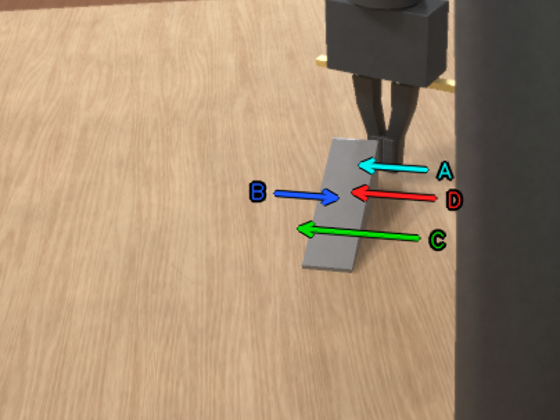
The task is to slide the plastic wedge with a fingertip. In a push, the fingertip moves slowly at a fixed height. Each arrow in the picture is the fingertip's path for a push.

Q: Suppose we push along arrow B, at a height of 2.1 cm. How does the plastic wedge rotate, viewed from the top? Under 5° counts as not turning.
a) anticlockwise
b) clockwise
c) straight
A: a
